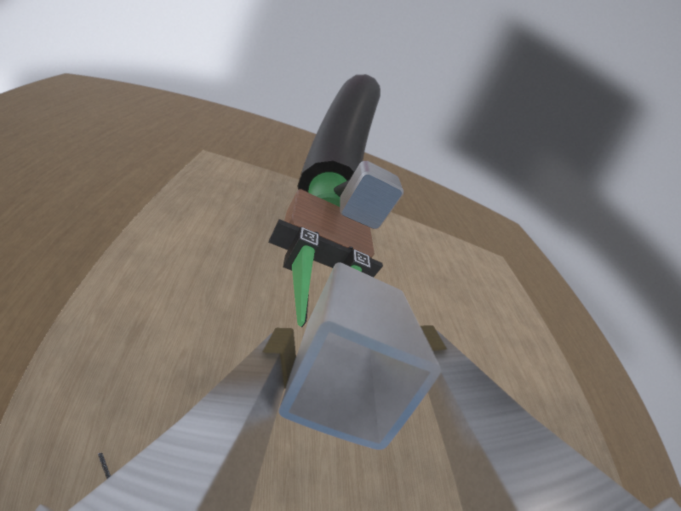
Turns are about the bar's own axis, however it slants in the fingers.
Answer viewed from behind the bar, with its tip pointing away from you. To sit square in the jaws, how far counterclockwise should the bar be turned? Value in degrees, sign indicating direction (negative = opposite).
26.2
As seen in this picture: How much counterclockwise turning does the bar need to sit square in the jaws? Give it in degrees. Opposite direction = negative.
26.2
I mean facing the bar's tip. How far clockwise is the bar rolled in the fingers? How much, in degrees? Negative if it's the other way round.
-26.2
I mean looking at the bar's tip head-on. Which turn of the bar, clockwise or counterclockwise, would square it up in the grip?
clockwise
